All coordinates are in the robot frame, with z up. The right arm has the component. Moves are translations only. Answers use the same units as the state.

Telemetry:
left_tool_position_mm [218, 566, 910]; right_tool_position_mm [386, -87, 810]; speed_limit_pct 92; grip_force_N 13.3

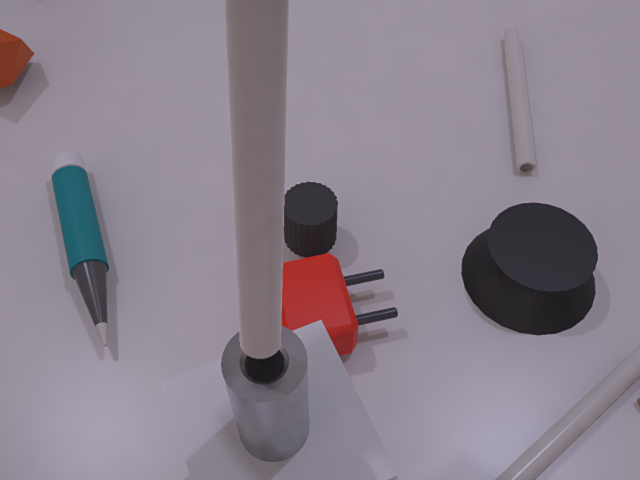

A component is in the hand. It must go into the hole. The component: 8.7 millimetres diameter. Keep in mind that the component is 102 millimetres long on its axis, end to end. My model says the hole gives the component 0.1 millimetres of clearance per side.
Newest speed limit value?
92%
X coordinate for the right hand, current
386 mm
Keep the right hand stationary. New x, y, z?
[386, -87, 810]
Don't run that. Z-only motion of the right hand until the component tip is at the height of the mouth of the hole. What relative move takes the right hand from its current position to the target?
[0, 0, -8]
